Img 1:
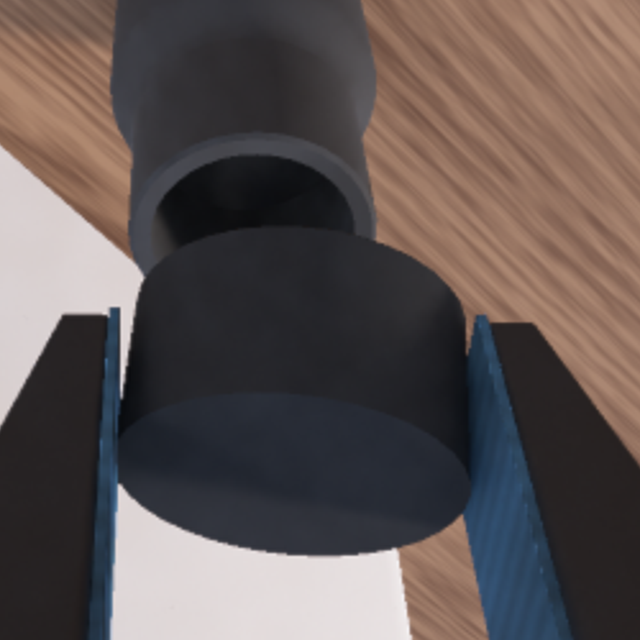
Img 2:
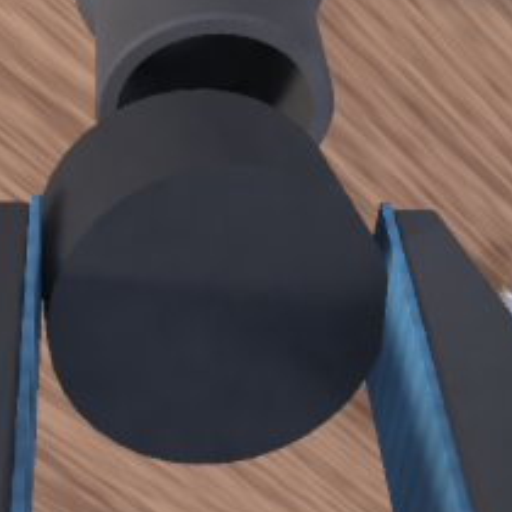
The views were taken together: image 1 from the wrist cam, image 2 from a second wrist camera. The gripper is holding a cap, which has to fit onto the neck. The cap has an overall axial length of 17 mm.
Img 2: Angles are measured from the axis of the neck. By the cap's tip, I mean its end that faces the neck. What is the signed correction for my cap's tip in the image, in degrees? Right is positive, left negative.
8°

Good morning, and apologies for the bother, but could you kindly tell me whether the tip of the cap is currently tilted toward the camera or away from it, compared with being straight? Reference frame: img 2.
Away

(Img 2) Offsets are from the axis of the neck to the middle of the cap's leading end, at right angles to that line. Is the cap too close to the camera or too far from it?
Too far

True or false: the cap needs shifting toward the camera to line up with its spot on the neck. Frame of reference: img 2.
True

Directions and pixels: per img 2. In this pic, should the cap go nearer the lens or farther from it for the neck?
Nearer

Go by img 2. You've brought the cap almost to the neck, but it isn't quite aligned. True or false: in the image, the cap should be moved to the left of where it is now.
False

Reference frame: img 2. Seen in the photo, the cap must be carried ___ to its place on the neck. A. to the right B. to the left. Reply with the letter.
A
